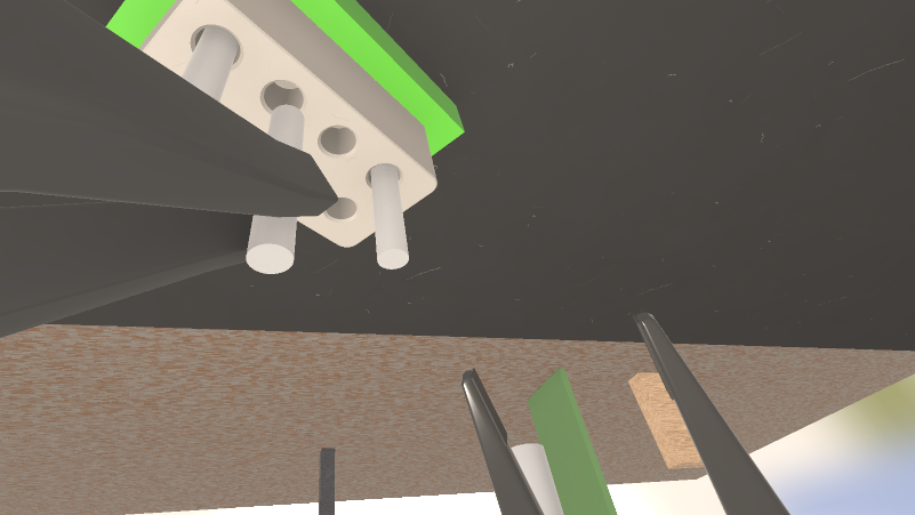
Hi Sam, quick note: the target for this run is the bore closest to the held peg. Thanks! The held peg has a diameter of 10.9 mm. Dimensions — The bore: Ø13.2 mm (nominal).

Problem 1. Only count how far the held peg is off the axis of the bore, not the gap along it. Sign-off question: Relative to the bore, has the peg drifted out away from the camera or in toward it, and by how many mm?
Out away from the camera, 1.5 mm

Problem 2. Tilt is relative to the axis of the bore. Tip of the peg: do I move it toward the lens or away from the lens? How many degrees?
Toward the lens, 2°

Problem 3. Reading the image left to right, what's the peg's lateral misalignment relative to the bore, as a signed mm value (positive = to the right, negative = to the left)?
+2.3 mm

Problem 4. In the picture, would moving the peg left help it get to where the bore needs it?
Yes

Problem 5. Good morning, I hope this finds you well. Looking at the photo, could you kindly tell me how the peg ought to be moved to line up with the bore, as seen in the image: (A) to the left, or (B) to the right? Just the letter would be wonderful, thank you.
A
